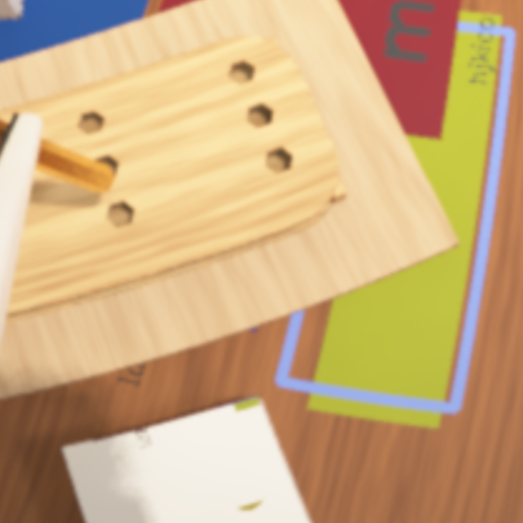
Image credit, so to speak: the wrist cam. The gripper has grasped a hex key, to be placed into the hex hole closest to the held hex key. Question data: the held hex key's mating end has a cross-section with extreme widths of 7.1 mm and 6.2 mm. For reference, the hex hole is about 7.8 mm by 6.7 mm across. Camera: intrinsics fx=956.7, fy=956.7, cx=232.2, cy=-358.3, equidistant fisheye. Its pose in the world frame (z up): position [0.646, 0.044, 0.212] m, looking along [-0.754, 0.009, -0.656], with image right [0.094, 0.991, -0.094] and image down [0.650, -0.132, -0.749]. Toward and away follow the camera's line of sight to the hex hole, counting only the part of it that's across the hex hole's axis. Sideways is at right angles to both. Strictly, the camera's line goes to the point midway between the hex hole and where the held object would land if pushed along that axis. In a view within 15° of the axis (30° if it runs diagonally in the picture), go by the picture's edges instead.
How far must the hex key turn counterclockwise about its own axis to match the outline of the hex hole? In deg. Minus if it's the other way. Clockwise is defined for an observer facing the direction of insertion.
17

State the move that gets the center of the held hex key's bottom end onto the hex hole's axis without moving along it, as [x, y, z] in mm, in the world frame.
[2.9, -0.4, 0.0]

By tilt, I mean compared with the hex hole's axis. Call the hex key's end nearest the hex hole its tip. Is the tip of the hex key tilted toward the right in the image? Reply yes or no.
yes

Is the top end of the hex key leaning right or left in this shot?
Left.

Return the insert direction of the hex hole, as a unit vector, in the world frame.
[0.00, 0.00, -1.00]

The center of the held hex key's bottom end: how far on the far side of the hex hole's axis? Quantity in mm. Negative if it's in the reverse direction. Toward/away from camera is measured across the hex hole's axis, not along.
2.2

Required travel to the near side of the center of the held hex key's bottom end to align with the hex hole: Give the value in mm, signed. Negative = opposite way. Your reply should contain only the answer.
2.2

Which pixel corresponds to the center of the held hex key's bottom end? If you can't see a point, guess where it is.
(103, 179)

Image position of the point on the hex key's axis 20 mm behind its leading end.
(52, 159)

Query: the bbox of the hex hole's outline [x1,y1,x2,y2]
[106, 200, 134, 227]

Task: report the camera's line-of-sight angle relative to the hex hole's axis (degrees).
19°

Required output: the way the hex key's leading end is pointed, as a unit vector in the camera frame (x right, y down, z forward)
[0.45, 0.63, 0.63]

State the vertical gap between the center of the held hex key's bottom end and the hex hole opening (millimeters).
21.3 mm

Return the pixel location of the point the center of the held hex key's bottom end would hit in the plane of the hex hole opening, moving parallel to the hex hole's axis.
(121, 203)
